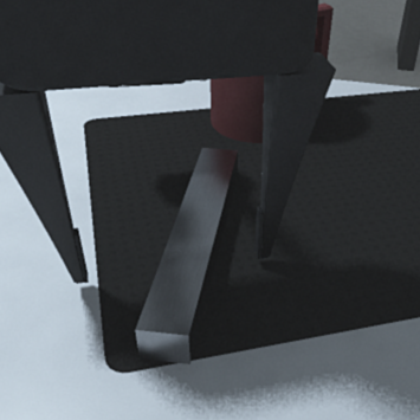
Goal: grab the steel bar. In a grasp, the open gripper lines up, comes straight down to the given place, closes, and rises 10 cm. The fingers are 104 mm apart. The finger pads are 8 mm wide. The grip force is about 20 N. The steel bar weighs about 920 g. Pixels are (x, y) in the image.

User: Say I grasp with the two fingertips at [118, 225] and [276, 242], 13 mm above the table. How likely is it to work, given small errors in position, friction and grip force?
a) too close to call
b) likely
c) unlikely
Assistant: b
